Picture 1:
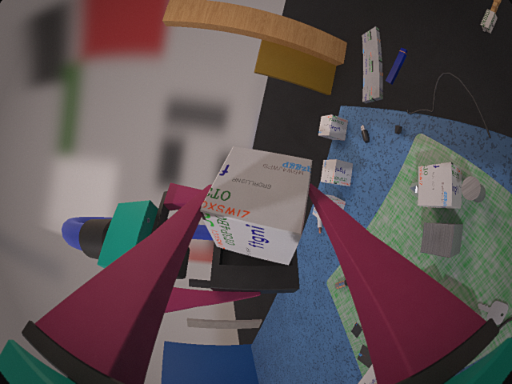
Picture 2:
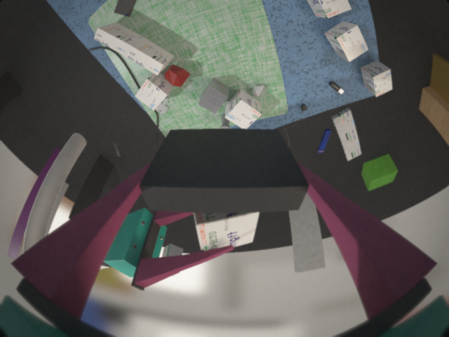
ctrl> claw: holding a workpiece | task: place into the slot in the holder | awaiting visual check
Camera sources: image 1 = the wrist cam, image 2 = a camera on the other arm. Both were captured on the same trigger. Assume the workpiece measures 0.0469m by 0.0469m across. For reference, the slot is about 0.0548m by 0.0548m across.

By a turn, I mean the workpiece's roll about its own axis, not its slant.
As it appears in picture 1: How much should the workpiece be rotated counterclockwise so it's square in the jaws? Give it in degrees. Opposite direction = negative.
+15.4
